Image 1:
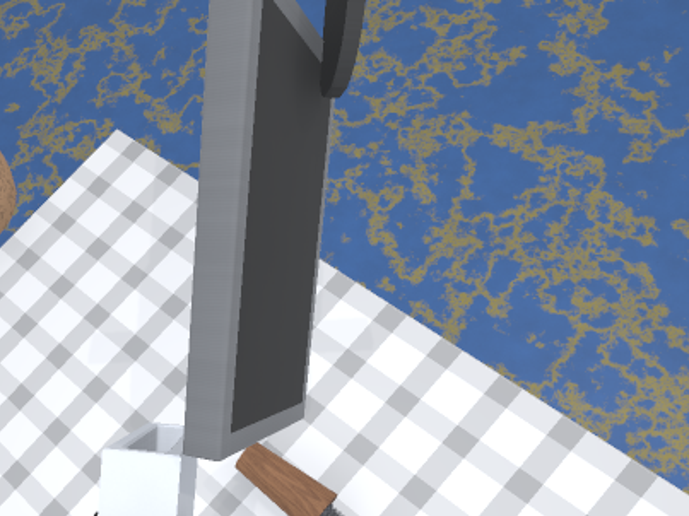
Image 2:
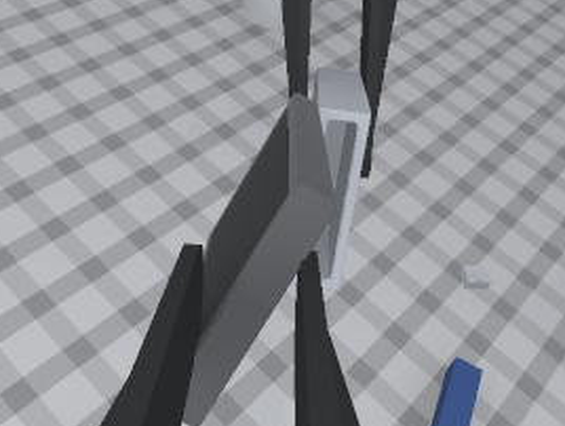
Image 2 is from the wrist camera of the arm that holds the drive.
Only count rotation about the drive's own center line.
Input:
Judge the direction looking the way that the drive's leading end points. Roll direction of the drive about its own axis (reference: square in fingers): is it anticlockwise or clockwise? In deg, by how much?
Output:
Clockwise, 27 degrees
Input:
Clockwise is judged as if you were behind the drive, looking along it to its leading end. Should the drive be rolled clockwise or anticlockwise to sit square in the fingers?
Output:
Anticlockwise
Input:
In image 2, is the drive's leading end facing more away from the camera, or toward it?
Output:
Away
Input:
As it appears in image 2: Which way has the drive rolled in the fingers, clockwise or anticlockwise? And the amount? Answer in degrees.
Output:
Clockwise, 27 degrees
